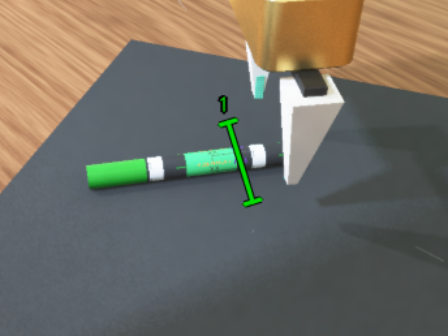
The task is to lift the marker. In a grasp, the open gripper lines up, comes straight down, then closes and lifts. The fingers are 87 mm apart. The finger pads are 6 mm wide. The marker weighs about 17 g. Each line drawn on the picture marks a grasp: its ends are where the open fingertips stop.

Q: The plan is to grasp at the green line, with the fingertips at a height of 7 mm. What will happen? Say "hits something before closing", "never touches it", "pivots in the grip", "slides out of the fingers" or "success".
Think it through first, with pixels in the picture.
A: Open fingertips: (228, 122) and (252, 201)
Way in: clear.
The fingers overlap it by 9 mm from their tips.
Width at the pads: 15 mm
Once gripped, the pads press on it head-on.
Weight: about 17 g
Center of mass: (187, 164), 37 mm horizontally from the middle of where it's gripped
The pads can hold that.
Answer: success
